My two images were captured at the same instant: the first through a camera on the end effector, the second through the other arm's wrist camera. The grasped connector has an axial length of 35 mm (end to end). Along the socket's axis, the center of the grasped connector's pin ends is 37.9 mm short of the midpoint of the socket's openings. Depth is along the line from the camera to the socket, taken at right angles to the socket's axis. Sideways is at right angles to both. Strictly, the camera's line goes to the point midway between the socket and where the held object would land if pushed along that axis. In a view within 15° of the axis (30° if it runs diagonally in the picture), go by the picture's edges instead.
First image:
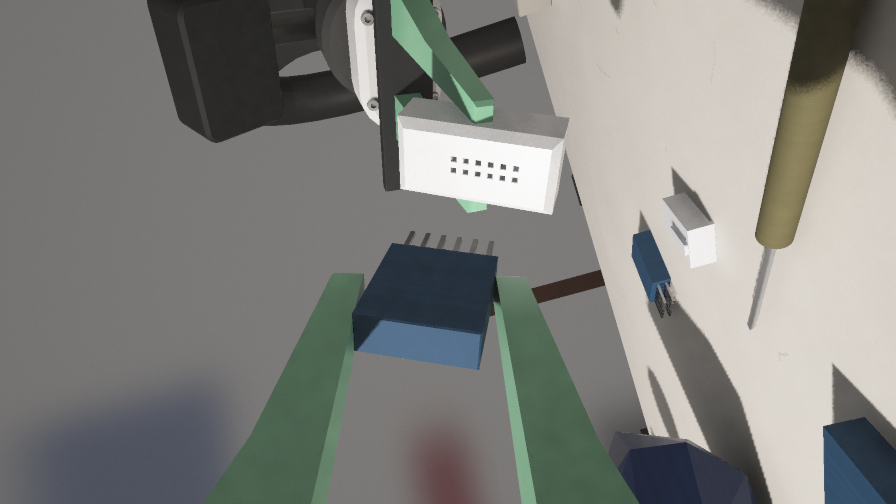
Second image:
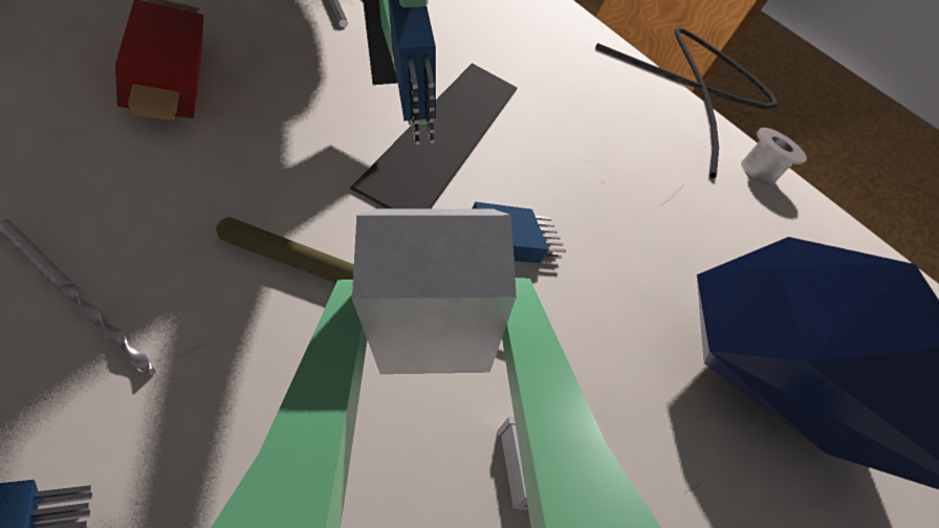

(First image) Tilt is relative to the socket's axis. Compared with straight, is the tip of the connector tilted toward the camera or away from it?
The tip is tilted 10° away from the camera.
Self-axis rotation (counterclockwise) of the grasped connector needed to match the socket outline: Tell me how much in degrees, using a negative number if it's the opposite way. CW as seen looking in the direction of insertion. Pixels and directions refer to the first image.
0
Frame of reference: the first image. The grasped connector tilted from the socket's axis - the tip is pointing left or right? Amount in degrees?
left, 3°
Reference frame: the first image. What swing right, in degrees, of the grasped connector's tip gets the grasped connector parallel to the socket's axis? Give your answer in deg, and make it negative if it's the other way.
3
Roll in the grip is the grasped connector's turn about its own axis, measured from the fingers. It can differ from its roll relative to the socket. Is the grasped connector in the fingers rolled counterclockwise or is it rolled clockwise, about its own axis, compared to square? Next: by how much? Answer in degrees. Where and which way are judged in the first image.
clockwise, 1°
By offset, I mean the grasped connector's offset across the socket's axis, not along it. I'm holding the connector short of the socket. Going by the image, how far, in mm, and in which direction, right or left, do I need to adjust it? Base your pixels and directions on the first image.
1 mm, left
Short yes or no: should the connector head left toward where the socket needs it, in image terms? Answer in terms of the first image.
Yes
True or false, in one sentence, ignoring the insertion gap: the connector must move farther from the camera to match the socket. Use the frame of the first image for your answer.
True, it must move farther from the camera.
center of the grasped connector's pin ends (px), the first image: [451, 245]
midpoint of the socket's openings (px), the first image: [484, 169]
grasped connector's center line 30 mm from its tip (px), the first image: [421, 325]
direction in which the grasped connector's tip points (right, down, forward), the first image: [0.18, -0.48, 0.86]
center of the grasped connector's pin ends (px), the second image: [424, 115]
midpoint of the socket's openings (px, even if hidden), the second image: [432, 268]
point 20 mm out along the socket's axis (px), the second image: [431, 180]
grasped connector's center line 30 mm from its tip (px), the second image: [407, 27]
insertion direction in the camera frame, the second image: [0.03, 0.91, -0.41]
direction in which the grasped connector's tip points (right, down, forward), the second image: [0.18, 0.86, -0.48]
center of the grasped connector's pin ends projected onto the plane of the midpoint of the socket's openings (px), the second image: [424, 271]
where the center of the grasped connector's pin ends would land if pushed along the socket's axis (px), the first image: [490, 165]
